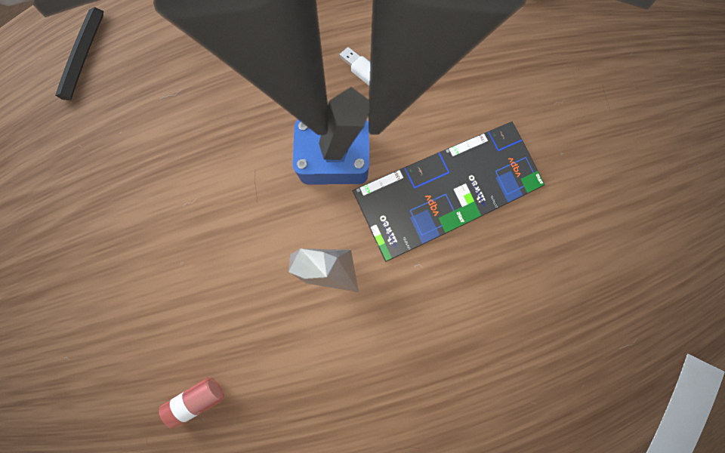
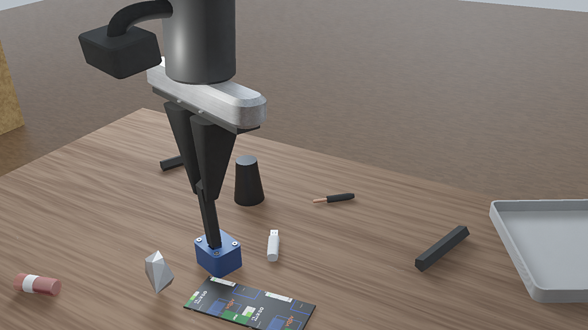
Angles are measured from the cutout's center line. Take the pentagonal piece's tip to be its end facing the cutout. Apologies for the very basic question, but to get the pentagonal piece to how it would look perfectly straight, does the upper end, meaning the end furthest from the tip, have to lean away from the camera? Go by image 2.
Yes

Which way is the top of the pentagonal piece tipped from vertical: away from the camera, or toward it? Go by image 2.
toward

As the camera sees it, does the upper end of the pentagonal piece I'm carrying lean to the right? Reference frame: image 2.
No

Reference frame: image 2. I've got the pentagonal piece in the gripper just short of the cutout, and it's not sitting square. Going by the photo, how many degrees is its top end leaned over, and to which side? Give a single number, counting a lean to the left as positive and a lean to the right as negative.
2°

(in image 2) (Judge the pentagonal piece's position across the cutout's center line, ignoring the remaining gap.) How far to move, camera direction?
1.5 mm toward the camera.
